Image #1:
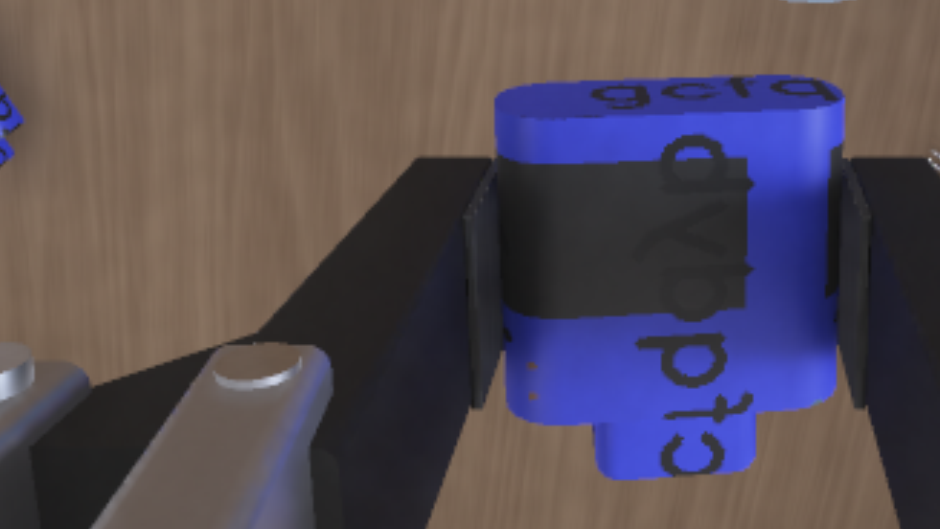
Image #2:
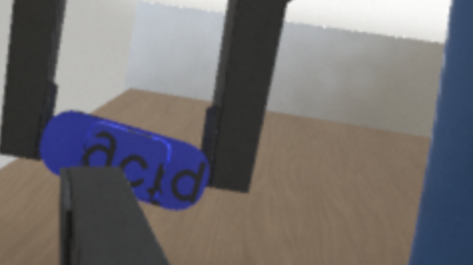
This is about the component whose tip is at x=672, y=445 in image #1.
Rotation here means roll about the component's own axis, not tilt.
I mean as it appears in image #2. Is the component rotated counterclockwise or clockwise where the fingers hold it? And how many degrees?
8° clockwise
